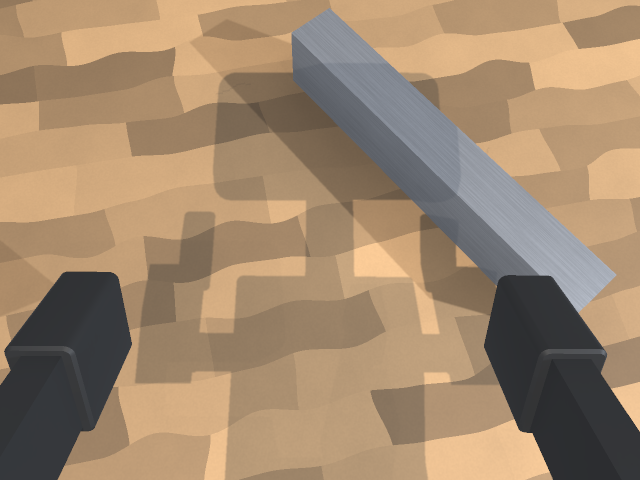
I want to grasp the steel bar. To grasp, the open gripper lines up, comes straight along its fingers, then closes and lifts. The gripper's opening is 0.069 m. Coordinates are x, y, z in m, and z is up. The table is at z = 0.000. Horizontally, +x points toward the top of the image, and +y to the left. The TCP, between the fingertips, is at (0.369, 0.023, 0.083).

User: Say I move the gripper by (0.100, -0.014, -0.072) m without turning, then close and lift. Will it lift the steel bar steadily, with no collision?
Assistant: No

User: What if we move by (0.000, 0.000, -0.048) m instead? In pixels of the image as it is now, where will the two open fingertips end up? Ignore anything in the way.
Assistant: (182, 349) and (433, 351)

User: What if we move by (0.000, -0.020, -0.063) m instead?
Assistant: (261, 357) and (488, 358)

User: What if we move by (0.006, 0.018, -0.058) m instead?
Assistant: (132, 334) and (365, 336)

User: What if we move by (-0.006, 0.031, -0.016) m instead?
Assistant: (0, 356) and (326, 358)
